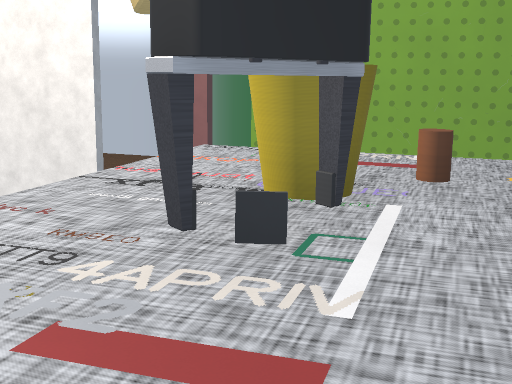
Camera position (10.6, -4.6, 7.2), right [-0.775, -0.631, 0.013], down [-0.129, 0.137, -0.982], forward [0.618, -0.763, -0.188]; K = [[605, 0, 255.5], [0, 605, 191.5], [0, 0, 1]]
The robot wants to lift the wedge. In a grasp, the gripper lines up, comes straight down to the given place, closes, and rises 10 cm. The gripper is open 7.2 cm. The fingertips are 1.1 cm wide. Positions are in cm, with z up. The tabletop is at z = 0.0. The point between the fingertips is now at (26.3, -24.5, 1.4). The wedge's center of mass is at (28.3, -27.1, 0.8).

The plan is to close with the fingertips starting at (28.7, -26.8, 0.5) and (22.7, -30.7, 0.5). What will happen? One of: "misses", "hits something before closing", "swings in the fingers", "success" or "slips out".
hits something before closing
